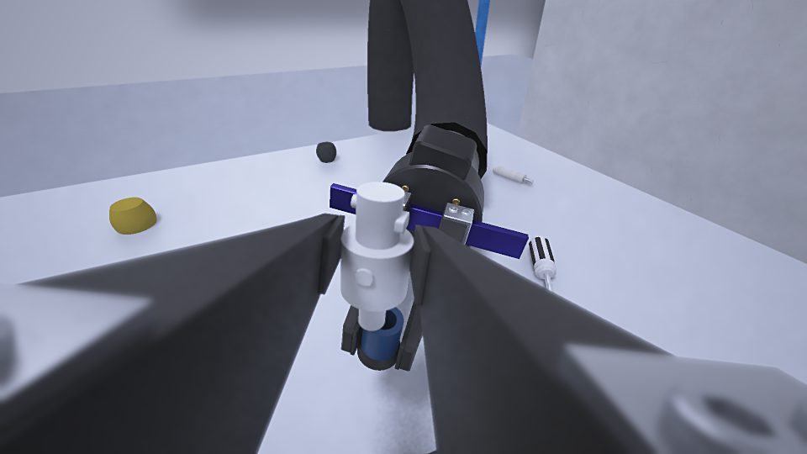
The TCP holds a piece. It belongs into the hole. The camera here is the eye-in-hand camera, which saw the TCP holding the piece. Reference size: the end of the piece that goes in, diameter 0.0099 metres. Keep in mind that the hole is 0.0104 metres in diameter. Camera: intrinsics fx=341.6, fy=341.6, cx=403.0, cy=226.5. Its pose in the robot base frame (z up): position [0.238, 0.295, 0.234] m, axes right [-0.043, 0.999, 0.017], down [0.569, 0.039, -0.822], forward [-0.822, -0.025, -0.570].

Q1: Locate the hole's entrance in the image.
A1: (384, 318)
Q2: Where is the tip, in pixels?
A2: (371, 321)
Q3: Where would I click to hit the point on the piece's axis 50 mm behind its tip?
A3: (380, 201)
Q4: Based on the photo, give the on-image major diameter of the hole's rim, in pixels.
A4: 26 px
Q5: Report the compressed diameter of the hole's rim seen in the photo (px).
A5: 21 px
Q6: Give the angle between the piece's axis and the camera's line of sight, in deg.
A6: 45°
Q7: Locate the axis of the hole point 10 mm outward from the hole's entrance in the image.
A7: (387, 302)
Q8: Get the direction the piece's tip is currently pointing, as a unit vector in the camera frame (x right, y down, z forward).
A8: [-0.10, 0.87, 0.49]
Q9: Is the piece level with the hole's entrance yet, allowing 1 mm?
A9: No
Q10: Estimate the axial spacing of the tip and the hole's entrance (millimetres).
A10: 6 mm
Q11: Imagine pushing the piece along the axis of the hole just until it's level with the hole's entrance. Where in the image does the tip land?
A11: (370, 331)
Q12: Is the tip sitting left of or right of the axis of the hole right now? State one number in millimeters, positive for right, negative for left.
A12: -5
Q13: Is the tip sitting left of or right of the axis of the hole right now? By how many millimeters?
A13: Left, 5 mm
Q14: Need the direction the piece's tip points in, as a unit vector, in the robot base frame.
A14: [0.09, -0.08, -0.99]
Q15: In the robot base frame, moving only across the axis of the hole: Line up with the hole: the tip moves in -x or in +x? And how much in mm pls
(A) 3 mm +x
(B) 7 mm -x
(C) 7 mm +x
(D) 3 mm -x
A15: B
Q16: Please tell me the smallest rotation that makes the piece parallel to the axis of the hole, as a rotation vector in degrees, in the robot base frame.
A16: [-3, 8, -1]
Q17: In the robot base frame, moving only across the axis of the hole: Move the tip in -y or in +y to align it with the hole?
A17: +y
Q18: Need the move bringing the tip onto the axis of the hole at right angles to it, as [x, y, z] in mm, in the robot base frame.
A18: [-6.7, 4.8, -0.3]
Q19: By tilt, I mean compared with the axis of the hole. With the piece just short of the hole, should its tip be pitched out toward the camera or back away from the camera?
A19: Back away from the camera
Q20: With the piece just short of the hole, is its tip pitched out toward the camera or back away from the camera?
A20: Out toward the camera
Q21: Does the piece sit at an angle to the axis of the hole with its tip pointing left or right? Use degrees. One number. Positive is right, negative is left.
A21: +3
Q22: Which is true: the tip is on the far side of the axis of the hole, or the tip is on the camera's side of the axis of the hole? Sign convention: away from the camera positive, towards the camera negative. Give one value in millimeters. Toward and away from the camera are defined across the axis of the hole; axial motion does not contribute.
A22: -7
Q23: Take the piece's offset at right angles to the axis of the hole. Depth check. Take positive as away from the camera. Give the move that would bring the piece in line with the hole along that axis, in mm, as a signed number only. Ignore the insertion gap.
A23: +7
